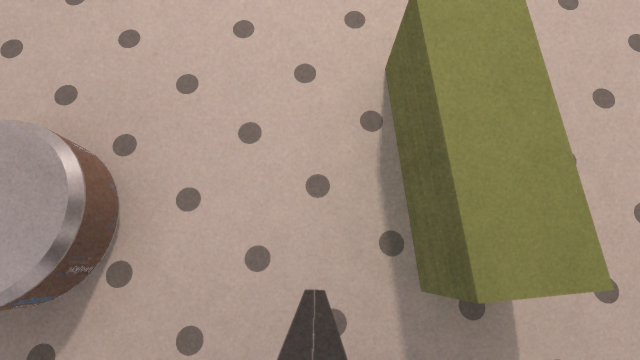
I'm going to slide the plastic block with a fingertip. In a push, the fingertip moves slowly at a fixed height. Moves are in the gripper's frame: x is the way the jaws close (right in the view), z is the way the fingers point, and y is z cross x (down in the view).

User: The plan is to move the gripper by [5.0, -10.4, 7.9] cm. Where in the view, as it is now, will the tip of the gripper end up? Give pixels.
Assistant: [423, 22]

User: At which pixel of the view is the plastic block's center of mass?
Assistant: [466, 147]

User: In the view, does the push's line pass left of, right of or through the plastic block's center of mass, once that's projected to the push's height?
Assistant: Left of it

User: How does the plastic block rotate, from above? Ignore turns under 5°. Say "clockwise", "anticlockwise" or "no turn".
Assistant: clockwise

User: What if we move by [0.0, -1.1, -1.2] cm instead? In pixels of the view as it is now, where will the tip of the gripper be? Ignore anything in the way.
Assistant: [314, 292]

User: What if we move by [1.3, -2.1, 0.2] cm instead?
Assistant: [349, 248]

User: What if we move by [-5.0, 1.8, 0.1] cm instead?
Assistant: [194, 322]

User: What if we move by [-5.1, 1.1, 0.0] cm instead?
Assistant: [188, 312]

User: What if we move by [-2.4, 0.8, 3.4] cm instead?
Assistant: [266, 257]
